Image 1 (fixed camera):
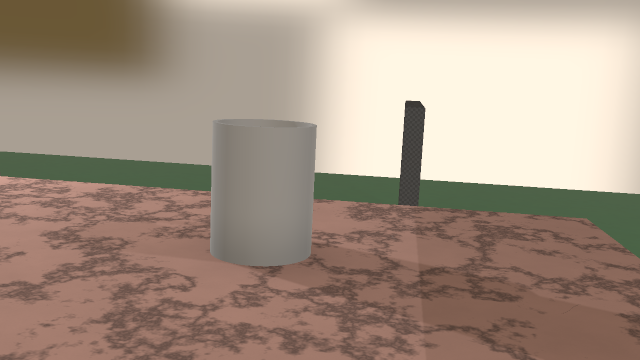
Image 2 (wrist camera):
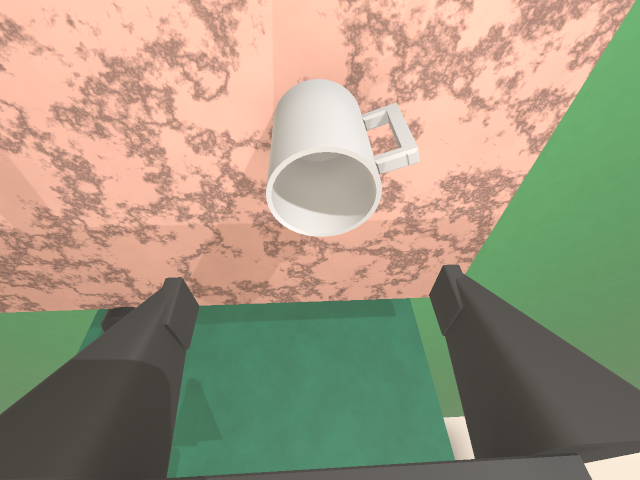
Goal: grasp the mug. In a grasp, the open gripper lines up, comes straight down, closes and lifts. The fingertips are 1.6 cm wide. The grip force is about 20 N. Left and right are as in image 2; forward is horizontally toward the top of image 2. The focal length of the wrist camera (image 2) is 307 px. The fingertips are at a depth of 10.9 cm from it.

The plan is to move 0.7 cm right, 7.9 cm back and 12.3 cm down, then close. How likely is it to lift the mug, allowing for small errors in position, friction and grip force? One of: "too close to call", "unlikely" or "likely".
too close to call

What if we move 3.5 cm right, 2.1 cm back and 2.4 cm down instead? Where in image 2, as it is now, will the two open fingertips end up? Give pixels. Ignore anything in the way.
(296, 268) and (482, 260)

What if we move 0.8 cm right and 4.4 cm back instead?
(240, 343) and (425, 333)
